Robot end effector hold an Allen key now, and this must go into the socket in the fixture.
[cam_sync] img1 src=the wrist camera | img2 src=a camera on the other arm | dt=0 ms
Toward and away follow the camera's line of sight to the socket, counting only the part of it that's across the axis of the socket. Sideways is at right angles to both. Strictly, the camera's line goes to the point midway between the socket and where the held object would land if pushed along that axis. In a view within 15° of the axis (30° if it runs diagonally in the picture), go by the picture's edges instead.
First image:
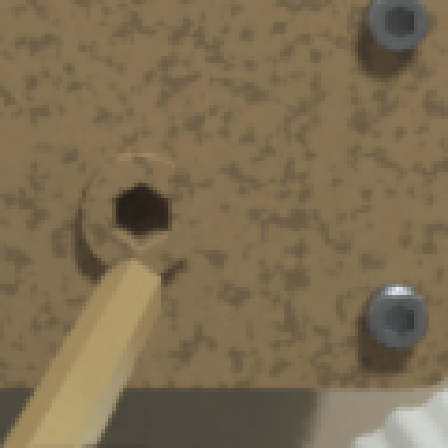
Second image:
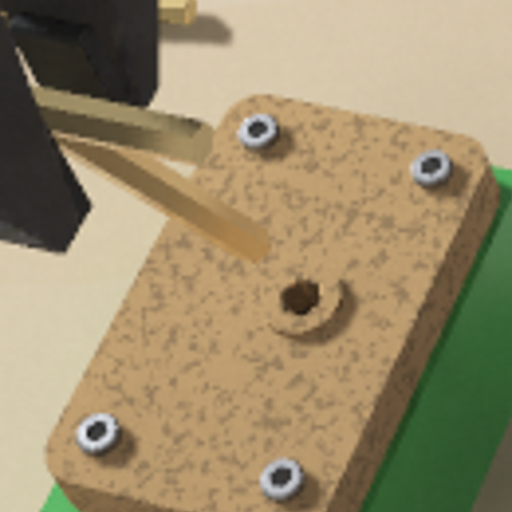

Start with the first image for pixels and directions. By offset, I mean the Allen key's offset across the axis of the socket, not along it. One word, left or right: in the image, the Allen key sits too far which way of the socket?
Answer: left

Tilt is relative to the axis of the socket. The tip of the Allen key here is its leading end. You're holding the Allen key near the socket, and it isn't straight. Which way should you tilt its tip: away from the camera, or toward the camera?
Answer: toward

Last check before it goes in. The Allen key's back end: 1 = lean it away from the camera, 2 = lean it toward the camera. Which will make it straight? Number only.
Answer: 1

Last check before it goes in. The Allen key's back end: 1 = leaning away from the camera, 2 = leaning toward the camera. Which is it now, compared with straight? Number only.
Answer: 2

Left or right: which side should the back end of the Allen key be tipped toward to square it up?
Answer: Right

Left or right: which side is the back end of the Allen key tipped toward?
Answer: Left

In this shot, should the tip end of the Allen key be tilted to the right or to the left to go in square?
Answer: It should be tilted to the left.
